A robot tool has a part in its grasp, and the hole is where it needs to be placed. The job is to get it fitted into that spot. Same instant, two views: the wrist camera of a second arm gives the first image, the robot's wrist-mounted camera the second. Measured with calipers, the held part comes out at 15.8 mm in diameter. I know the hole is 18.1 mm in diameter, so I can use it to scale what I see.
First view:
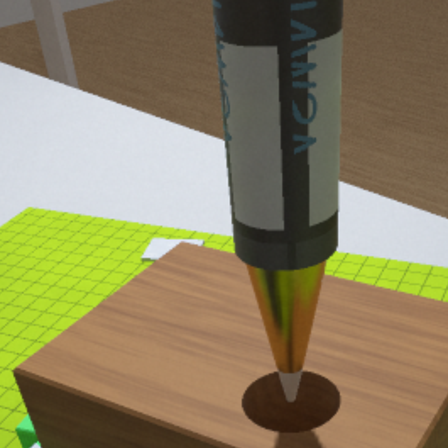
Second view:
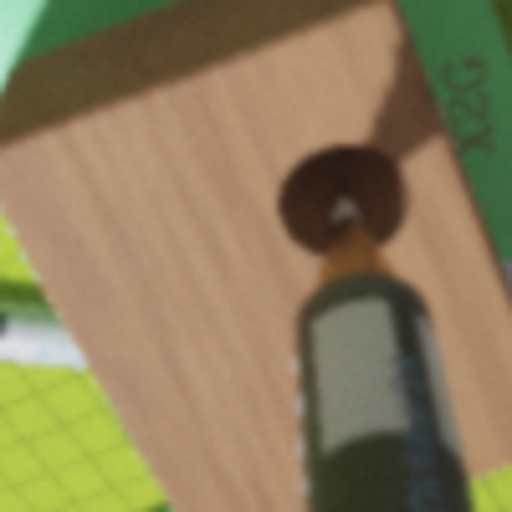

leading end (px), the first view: [291, 399]
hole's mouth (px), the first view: [291, 399]
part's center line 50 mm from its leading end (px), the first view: [281, 104]
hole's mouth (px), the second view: [344, 203]
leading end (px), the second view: [344, 203]
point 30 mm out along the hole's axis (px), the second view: [362, 327]
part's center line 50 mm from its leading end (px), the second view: [378, 436]
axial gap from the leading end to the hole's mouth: 0 mm
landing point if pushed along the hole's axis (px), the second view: [344, 203]
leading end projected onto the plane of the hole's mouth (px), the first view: [291, 399]
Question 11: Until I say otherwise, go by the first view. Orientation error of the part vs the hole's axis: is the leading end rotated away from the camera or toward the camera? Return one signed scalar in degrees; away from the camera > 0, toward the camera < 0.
0
